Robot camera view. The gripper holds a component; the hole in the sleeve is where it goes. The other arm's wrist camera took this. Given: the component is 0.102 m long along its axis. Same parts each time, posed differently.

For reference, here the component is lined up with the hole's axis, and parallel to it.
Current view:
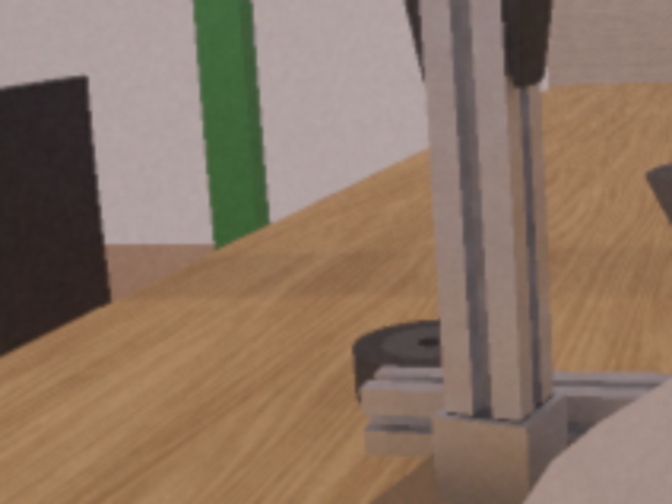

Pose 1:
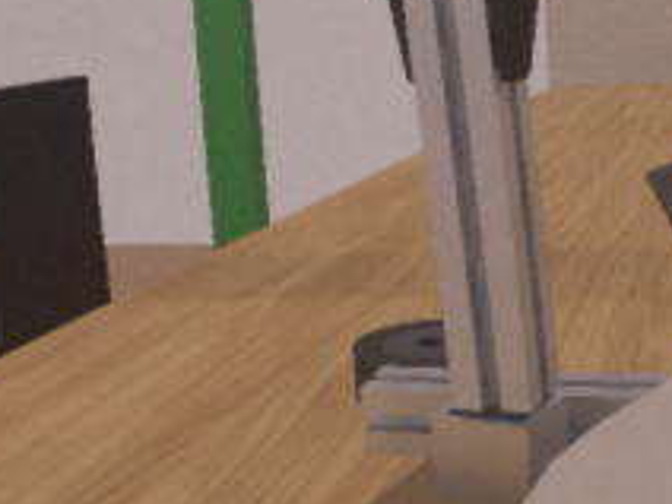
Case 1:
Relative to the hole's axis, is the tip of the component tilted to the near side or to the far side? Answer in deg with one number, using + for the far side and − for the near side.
-2
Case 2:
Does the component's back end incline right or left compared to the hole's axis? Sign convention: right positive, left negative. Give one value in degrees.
-4
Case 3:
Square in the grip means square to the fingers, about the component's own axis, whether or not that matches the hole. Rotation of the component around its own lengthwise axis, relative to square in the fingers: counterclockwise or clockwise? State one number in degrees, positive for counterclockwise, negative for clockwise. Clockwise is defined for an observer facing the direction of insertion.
0

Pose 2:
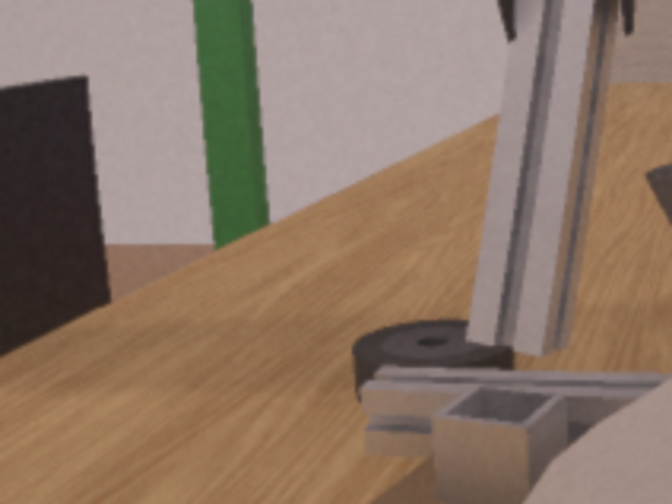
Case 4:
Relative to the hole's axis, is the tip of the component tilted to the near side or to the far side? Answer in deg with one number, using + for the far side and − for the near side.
-7
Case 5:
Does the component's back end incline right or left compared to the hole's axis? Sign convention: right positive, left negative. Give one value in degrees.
11
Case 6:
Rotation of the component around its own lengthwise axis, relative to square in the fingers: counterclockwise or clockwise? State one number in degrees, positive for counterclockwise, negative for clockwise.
-17

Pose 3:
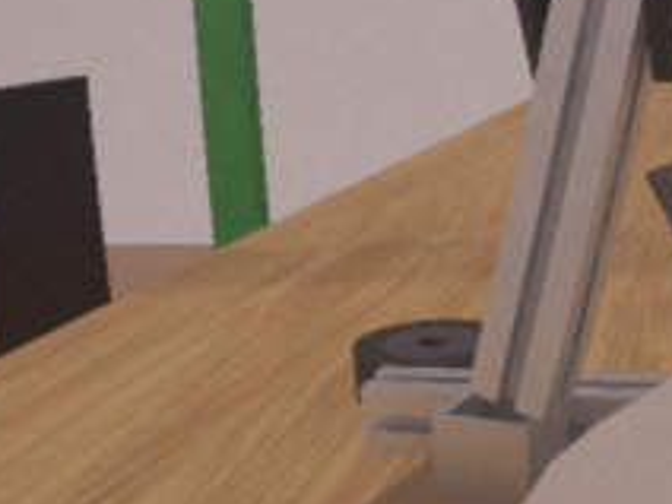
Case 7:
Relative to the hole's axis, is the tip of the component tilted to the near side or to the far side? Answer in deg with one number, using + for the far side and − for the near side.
6
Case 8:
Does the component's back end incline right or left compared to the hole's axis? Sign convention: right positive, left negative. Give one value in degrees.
14
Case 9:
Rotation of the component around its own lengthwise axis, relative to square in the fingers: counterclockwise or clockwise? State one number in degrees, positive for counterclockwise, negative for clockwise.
0

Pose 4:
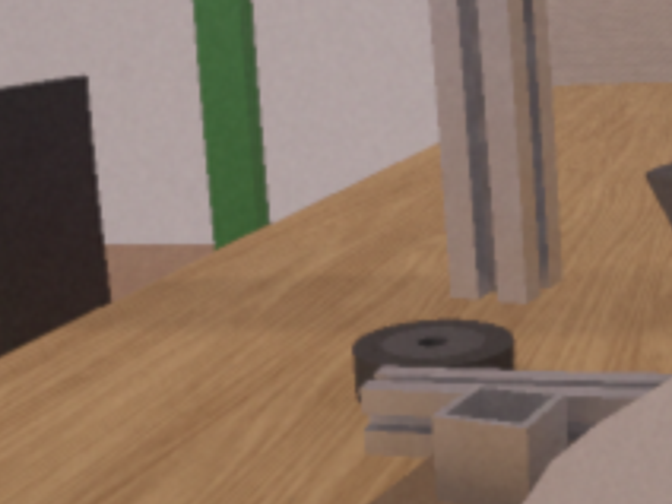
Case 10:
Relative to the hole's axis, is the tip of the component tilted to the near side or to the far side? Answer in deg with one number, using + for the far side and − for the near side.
2
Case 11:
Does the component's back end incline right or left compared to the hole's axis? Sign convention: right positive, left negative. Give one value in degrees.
-1

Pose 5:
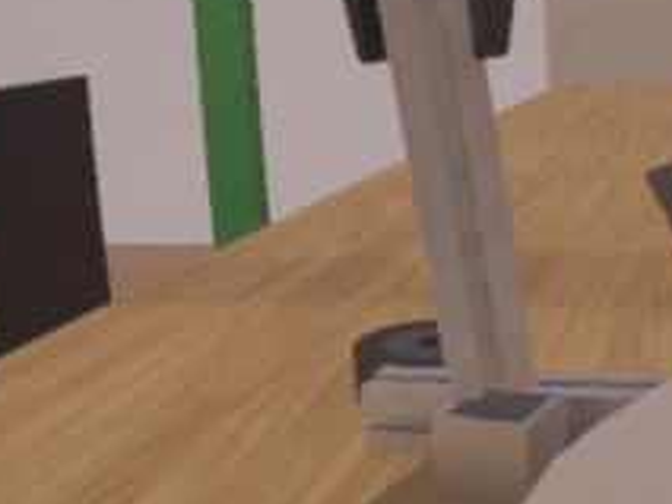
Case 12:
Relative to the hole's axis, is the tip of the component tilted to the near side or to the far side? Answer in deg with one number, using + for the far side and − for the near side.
6
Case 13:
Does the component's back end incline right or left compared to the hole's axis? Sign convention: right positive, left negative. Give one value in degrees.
-6
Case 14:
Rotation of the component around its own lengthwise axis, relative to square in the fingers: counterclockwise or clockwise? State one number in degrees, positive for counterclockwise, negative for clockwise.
32

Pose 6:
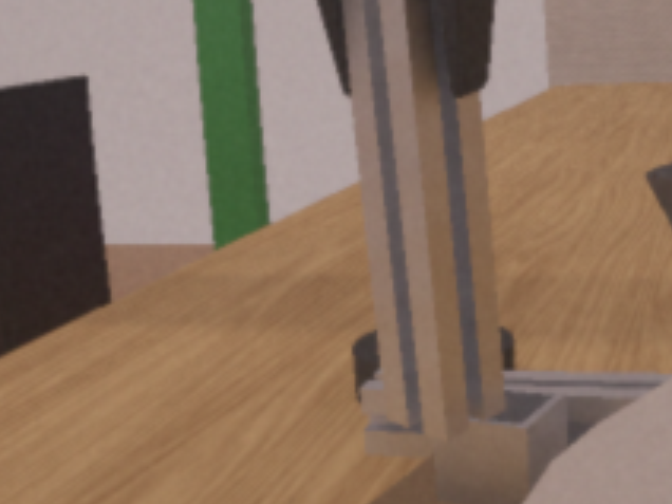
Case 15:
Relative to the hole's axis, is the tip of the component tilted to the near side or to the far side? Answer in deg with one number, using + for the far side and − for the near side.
5
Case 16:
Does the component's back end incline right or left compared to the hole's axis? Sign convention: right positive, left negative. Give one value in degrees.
-2
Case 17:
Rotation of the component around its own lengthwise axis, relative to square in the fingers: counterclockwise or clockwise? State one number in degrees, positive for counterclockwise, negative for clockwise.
-18

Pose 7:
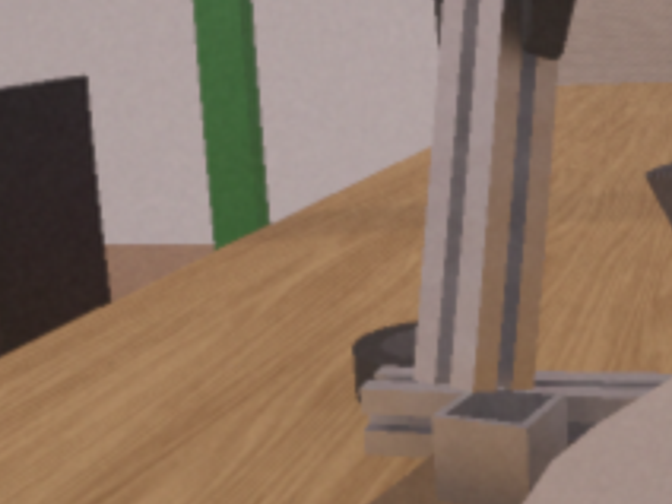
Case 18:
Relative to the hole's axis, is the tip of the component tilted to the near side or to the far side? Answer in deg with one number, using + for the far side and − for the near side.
-13
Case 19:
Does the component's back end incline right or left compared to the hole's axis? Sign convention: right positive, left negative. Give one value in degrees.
8
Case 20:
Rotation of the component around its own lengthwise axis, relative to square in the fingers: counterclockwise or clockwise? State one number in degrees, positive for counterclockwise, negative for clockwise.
-8
